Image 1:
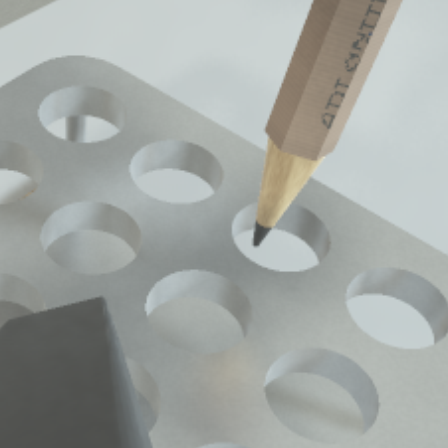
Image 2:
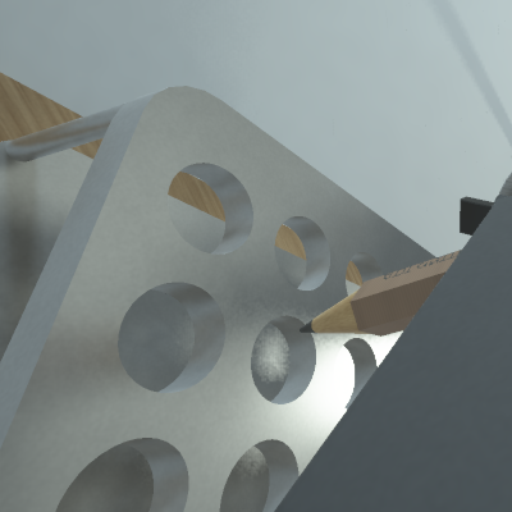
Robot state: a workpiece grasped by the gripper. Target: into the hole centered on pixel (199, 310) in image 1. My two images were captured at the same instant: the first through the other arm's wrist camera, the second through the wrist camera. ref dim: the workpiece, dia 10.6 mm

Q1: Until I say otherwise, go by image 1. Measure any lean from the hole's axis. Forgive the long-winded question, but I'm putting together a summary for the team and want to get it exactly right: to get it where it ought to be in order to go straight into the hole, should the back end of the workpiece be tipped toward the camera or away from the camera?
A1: Toward
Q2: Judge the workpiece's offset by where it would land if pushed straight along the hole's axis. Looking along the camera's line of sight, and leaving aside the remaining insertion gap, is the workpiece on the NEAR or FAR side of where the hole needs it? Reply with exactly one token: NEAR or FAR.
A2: FAR
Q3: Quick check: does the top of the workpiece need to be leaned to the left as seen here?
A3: Yes.
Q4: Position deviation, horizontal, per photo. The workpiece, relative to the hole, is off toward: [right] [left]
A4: Right
